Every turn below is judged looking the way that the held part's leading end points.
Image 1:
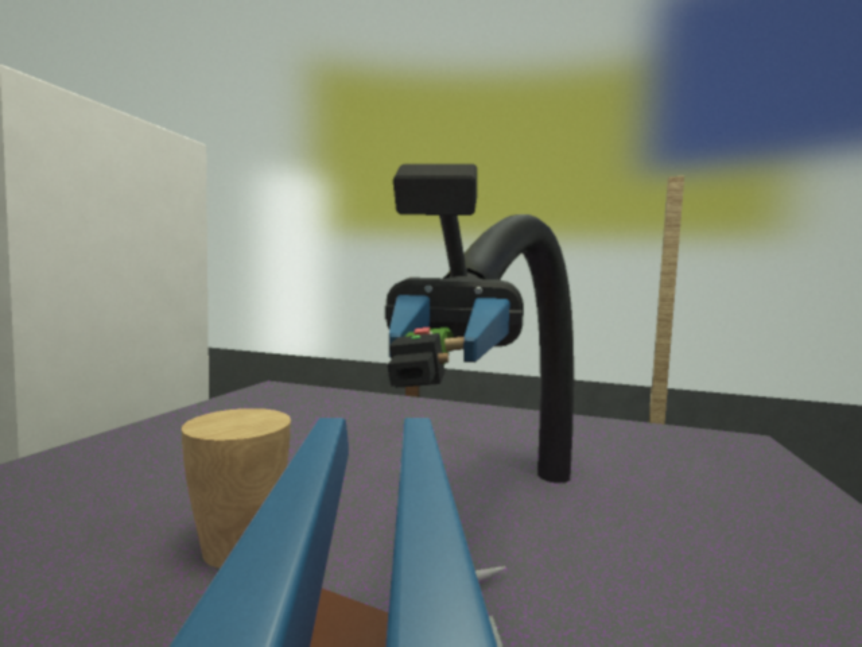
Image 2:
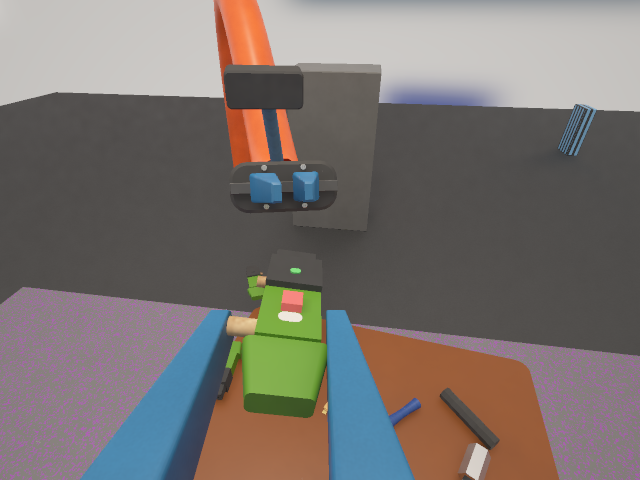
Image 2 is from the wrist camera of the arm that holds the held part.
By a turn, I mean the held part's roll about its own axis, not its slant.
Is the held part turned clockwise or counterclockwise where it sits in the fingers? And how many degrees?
Clockwise, 9 deg
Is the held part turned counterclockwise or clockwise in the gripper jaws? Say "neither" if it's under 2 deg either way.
Clockwise
